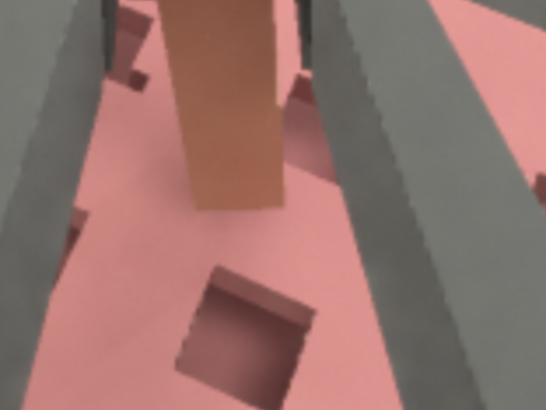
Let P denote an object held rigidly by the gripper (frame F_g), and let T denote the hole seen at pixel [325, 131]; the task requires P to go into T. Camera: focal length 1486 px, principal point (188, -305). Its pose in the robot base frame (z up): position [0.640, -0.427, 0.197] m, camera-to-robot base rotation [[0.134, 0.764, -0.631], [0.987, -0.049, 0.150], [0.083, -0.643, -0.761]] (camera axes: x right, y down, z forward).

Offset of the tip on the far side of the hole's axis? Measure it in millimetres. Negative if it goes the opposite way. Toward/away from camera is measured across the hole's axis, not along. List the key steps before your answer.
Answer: Tip at (239, 166), hole at (325, 131)
Gap along the axis ≈ 2.8 mm
Pushed straight in, it lands at (236, 175)
Its miss has a component of 72.2 px to the near side
Scale that way ≈ 7.89 px/mm
Offset = 72.2 / 7.89 = 9.2 mm
Final answer: -9.2
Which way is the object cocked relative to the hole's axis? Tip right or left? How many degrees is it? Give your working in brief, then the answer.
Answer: Tip at (239, 166)
30 mm back along its center line: (225, 47)
If it were straight, that would be at (271, 47)
The difference has a component of 44.3 px left
At about 9.92 px/mm, that's 44.3 / 9.92 = 4.5 mm
Its tail end leans asin(4.5 / 30) = 9° that way, so its tip points right
Final answer: right, 9°
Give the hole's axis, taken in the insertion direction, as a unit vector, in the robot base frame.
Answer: [0.00, 0.00, -1.00]
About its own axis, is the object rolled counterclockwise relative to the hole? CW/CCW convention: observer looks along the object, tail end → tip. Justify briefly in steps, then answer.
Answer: Across its tip, its midline runs from (195, 167) to (283, 164)
Matched to the hole, that would run from (198, 151) to (281, 181)
So it's rolled about 23° counterclockwise
Final answer: yes
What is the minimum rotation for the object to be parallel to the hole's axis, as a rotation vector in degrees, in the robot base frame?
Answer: [-9, 1, 0]
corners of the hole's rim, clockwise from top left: (297, 72), (384, 109), (354, 193), (264, 153)
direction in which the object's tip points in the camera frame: [0.07, 0.64, 0.76]
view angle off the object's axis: 23°
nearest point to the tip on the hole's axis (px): (328, 121)
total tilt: 9°
